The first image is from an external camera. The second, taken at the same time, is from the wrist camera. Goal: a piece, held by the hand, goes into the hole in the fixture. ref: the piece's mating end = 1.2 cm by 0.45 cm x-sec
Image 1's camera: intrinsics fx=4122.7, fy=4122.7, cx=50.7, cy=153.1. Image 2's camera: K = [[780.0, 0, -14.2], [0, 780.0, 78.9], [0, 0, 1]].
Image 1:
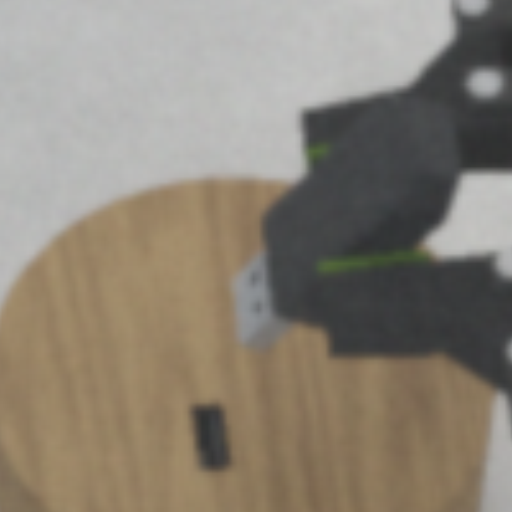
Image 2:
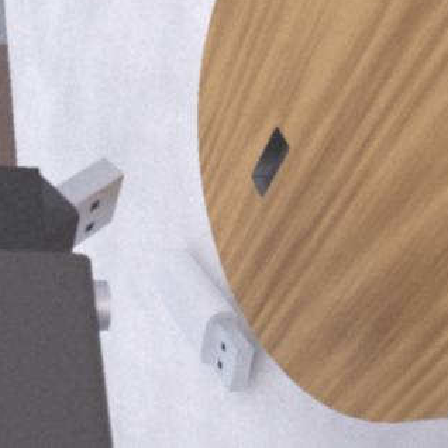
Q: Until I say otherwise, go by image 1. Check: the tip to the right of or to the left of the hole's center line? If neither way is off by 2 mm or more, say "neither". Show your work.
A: Tip at (248, 316), hole at (210, 436)
Gap along the axis ≈ 29.3 mm
Pushed straight in, it lands at (241, 435)
Its miss has a component of 30.1 px to the right
Scale that way ≈ 6.54 px/mm
Offset = 30.1 / 6.54 = 4.6 mm
=> right
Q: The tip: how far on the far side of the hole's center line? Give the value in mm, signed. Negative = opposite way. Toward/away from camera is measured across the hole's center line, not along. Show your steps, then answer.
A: Image 1: tip at (248, 316), hole at (210, 436)
Image 2: tip at (108, 189), hole at (269, 162)
Let g be the gap along the axis, d the offset away from image 1's camera, and s the offset to the right in image 1
s ≈ 4.6 mm
In image 1 it looks 18.0 mm out along the axis: 0.6 g + 0.8 d = 18.0
In image 2 it looks 23.8 mm out along the axis: 0.86 g - 0.43 d - 0.27 s = 23.8
Solving: g = 29.4 mm, d = 0.5 mm
=> 0.5
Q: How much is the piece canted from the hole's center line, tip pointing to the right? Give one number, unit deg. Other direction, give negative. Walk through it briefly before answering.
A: Tip at (248, 316)
30 mm back along its center line: (361, 208)
If it were straight, that would be at (256, 185)
The difference has a component of 107.2 px to the right
At about 7.03 px/mm, that's 107.2 / 7.03 = 15.2 mm
Its back end leans asin(15.2 / 30) = 30° that way, so its tip points to the left
=> -30
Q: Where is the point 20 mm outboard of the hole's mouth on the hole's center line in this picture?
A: (214, 356)
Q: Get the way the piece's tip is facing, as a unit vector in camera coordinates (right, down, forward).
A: [-0.51, 0.54, 0.67]
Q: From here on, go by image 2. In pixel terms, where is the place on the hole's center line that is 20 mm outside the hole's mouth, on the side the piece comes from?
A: (156, 165)
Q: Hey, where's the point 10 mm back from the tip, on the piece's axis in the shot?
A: (61, 220)
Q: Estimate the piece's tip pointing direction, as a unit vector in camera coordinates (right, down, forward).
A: [0.79, -0.39, 0.48]
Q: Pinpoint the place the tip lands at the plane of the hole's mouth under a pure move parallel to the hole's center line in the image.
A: (280, 184)
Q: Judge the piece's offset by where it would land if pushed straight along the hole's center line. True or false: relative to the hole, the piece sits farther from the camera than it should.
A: False
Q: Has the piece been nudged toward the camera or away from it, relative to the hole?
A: Toward it
